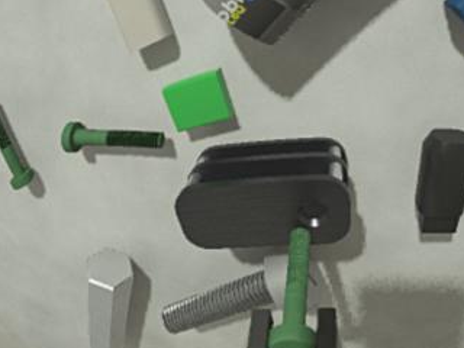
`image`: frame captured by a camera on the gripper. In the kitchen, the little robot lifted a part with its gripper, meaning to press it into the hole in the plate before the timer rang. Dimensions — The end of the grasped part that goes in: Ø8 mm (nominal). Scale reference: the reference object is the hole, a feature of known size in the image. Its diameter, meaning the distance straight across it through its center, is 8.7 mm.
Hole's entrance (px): (312, 213)
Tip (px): (300, 235)
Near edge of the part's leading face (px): (300, 228)
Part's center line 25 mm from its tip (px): (296, 283)
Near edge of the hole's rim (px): (313, 205)
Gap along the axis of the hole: 2.9 mm
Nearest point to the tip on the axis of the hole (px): (312, 218)
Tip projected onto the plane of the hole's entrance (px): (300, 230)

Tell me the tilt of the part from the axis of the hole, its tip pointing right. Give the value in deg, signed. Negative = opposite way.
0

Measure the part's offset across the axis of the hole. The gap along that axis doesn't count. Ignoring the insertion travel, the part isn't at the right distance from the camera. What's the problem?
It's too far from the camera.
